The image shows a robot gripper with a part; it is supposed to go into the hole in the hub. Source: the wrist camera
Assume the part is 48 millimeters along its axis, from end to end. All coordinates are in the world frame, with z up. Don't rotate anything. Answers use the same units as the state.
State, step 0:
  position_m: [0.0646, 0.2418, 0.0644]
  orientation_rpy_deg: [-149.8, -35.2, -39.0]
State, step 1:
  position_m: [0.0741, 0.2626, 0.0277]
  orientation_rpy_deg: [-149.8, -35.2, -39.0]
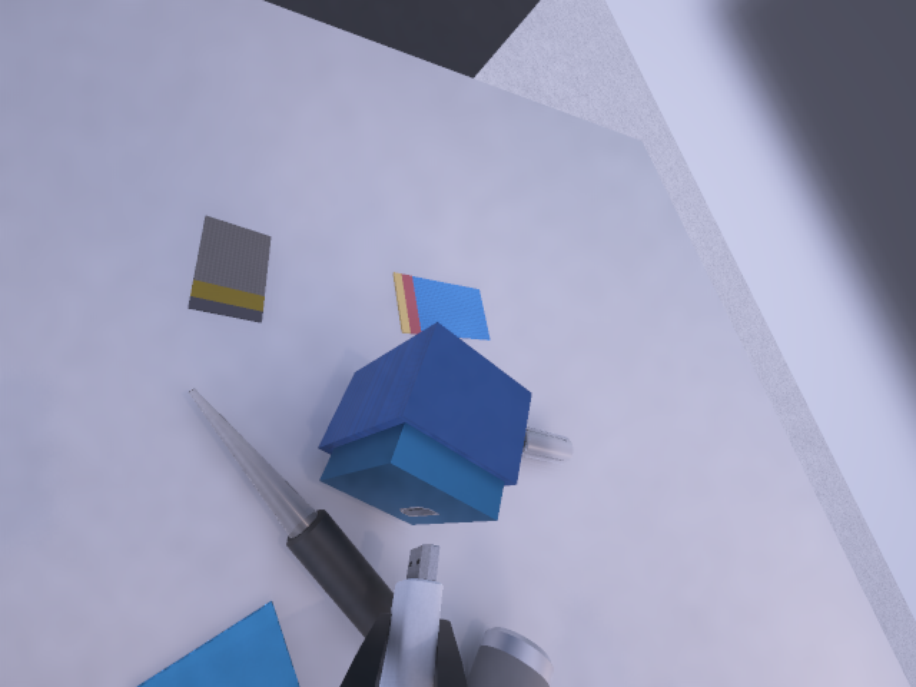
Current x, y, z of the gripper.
[0.0741, 0.2626, 0.0277]

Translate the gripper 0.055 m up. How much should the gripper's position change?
[0.0000, 0.0000, 0.0550]

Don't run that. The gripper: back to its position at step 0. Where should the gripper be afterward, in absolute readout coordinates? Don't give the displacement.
[0.0646, 0.2418, 0.0644]
